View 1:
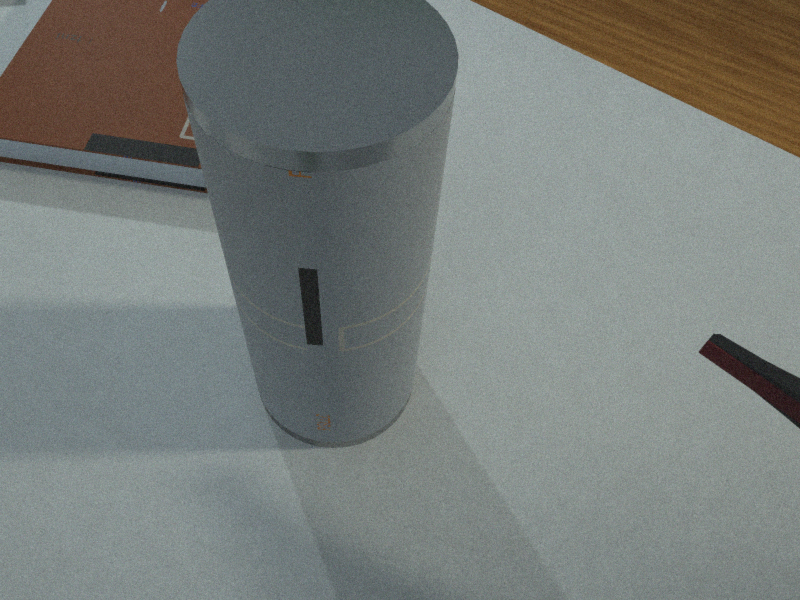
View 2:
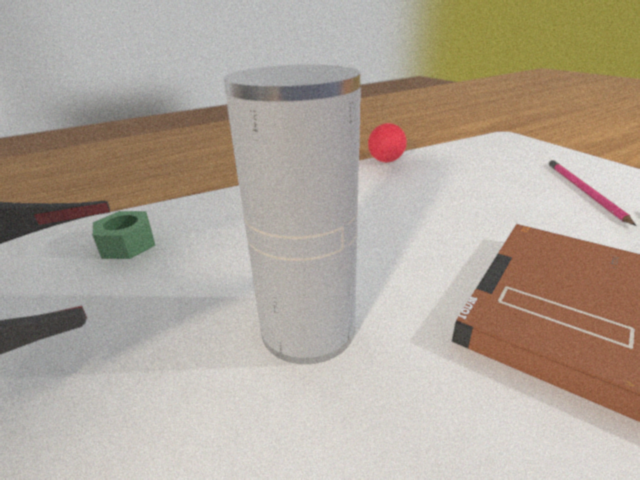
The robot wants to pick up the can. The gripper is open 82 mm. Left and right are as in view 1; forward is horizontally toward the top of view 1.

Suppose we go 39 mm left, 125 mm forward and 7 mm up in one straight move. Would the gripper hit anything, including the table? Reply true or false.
true
